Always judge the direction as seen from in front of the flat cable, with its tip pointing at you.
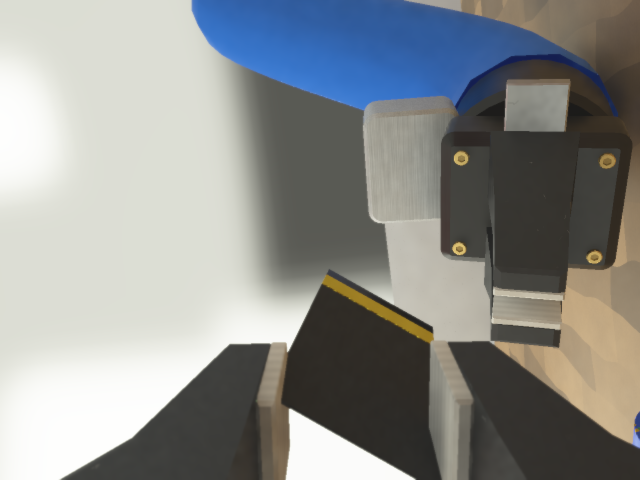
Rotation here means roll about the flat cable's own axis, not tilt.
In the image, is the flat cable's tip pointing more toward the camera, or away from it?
Away
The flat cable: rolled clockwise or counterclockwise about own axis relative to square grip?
Counterclockwise
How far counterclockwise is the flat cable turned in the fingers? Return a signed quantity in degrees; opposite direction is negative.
29
